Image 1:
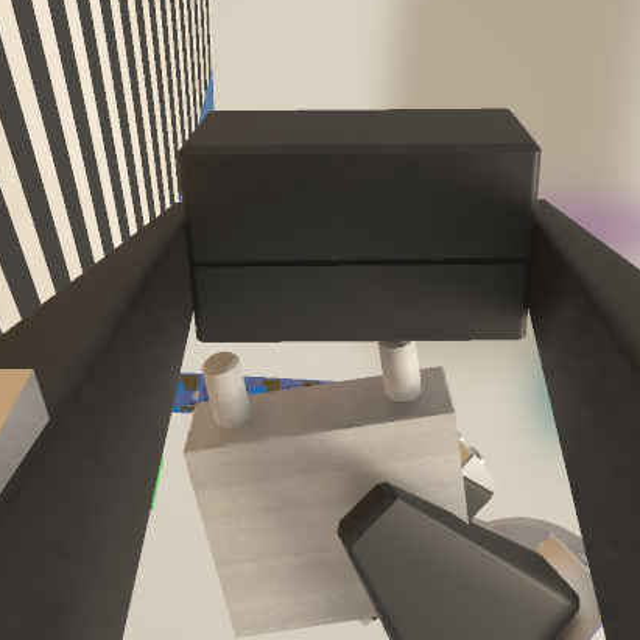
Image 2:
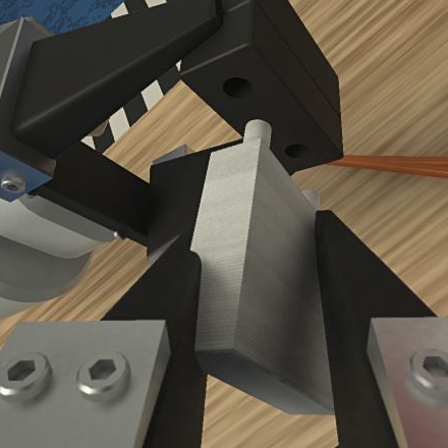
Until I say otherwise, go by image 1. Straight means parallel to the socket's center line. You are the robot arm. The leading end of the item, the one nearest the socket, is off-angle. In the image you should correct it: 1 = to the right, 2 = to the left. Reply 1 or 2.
1
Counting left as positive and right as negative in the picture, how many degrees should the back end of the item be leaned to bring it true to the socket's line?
8°
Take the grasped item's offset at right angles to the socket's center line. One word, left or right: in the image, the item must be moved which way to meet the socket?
right
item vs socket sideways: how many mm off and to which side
8.6 mm, left
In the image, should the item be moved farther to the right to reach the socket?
Yes
